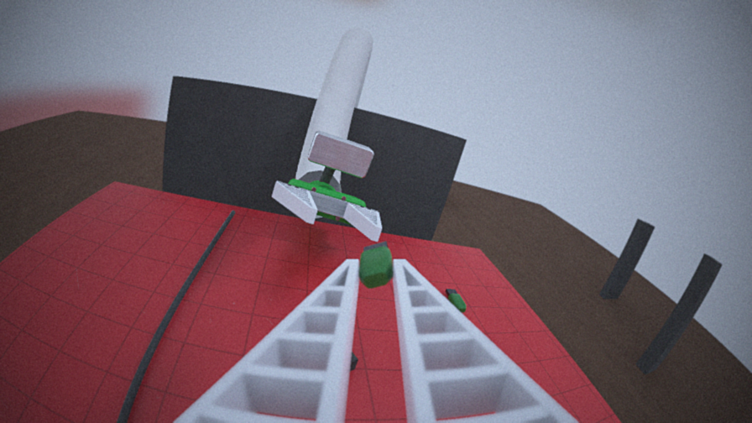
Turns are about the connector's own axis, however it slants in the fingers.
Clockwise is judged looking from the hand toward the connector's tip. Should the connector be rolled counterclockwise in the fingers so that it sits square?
no
